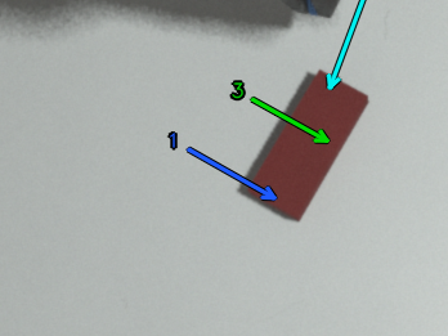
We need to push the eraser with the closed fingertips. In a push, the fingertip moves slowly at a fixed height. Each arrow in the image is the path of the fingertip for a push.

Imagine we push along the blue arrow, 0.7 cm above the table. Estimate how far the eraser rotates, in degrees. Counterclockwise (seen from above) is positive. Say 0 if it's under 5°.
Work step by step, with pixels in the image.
The push goes from [189, 149] to [274, 197].
In the image, it goes mostly right.
The center of mass is at [309, 145].
The push's line passes below the center of mass.
Pushing right, below the center of mass, turns it counterclockwise.
Answer: 26
